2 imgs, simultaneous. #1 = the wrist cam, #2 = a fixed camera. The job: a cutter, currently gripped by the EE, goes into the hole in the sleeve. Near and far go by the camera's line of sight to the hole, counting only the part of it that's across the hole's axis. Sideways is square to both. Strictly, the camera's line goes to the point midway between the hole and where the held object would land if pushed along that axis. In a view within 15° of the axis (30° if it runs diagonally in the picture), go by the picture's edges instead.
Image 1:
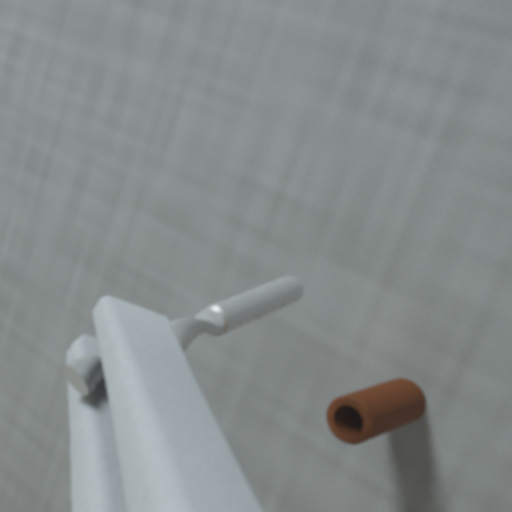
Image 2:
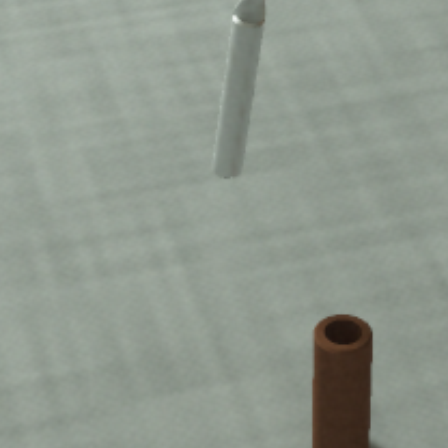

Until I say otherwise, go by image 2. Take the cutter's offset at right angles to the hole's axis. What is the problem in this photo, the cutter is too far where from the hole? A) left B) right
A
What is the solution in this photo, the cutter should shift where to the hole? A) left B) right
B
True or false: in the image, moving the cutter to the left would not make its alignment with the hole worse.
False
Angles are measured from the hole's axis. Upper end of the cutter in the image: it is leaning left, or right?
right
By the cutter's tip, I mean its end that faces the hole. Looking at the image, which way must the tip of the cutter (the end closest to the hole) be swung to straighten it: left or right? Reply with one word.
right
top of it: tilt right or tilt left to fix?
left
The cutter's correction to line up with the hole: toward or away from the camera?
Toward
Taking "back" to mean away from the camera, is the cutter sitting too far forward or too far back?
too far back
